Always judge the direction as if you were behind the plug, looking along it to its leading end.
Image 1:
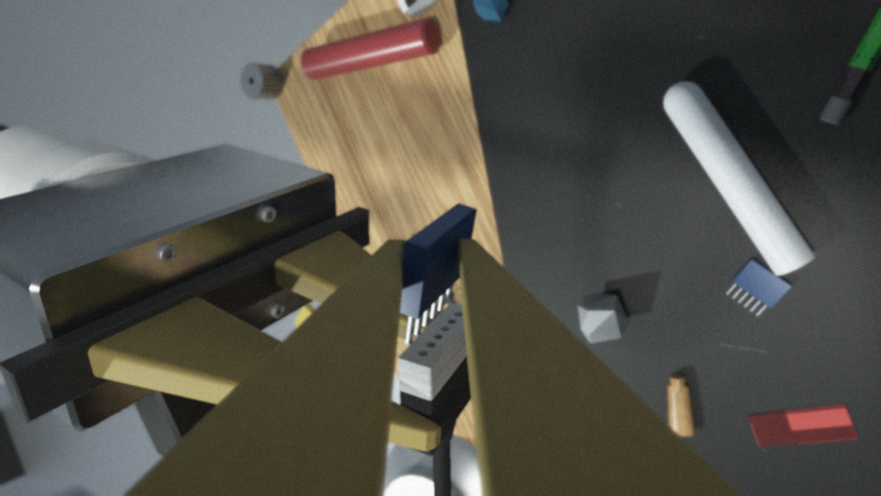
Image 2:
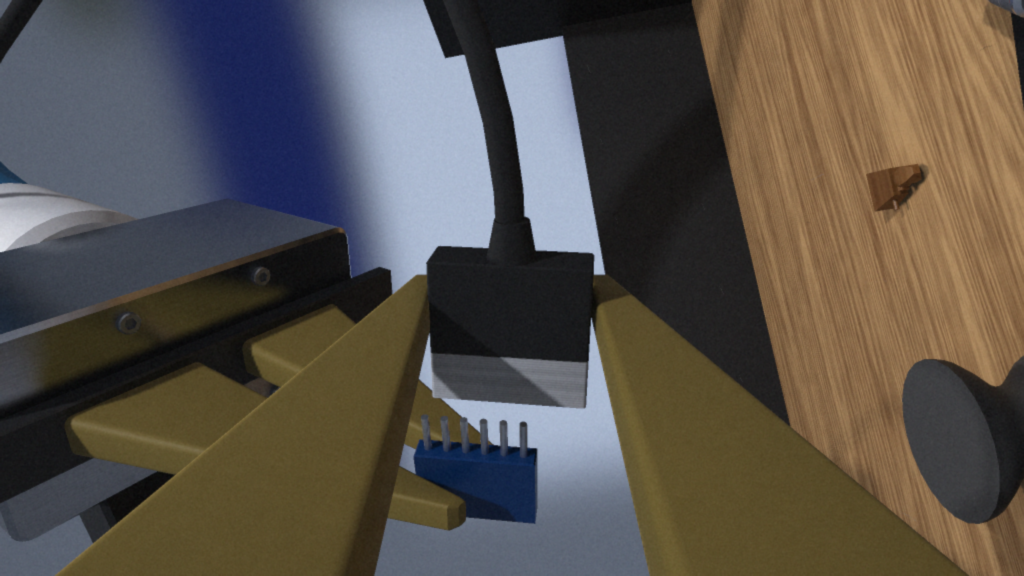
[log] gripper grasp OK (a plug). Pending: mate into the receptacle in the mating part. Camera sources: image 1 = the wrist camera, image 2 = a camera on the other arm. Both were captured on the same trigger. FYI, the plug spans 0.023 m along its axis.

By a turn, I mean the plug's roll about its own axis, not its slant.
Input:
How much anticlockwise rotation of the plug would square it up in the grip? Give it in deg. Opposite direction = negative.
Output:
27.4
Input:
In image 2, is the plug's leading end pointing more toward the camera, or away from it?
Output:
toward
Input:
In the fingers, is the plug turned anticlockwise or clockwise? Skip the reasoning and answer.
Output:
clockwise
